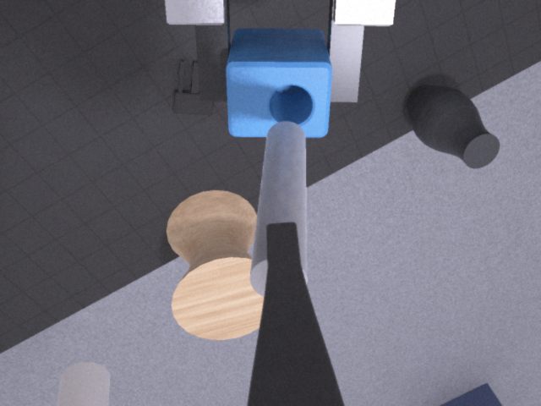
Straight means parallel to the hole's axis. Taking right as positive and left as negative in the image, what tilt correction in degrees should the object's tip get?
-2.4°
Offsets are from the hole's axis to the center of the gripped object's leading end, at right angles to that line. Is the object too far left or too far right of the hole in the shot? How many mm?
Left, 2.6 mm
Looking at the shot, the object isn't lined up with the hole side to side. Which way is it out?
Left
